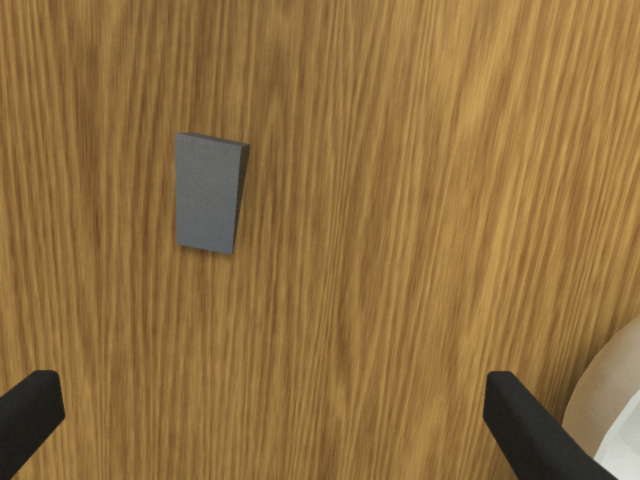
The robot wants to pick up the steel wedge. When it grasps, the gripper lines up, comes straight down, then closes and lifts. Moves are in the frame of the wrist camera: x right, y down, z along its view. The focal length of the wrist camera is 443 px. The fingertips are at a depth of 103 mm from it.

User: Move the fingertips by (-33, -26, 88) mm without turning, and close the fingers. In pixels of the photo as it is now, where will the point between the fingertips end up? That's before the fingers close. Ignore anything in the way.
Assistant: (218, 264)

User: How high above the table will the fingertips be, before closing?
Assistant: 3 mm

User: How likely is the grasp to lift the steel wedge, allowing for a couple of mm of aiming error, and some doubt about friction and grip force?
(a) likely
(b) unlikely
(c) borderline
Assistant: b

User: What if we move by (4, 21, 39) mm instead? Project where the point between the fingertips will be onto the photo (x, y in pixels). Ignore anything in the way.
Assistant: (300, 419)

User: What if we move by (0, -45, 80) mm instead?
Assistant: (294, 219)

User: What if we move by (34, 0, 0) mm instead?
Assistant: (418, 396)

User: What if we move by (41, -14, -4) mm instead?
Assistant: (455, 341)

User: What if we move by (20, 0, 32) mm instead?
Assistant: (350, 359)

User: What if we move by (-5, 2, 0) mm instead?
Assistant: (253, 405)

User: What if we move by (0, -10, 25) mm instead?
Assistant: (282, 330)

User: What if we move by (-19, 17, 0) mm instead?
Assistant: (193, 470)
